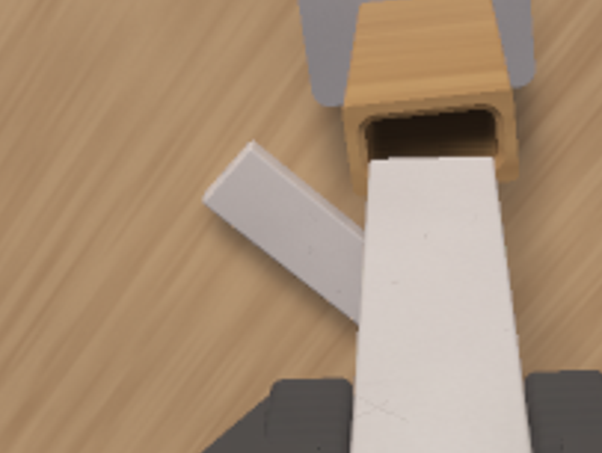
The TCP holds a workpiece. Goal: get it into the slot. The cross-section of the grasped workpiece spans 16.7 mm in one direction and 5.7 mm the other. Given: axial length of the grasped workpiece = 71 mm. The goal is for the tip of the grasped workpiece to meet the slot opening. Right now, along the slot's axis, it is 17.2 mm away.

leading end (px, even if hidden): [431, 175]
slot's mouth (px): [431, 144]
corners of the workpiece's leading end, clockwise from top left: [375, 162], [487, 159], [488, 187], [376, 191]
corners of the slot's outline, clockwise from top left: [362, 123], [495, 109], [499, 164], [370, 177]
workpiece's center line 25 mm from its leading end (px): [434, 259]
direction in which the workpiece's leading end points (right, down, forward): [-0.02, -0.52, 0.85]
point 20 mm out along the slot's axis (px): [433, 192]
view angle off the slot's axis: 19°
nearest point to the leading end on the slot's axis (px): [433, 185]
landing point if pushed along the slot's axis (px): [430, 134]

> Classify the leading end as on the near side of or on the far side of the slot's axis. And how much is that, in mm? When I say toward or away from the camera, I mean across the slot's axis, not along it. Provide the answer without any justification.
1 mm to the near side

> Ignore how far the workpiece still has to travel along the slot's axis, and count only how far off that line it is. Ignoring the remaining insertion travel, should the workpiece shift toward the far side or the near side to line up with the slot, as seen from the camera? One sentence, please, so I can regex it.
It should shift toward the far side.

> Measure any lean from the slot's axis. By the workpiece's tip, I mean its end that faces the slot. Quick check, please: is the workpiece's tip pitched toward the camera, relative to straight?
Yes

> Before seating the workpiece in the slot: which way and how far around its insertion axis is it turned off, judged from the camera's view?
clockwise 4°

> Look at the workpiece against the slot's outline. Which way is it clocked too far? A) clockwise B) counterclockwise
A

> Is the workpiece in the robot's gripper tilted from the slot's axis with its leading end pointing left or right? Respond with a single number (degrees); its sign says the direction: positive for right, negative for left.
0
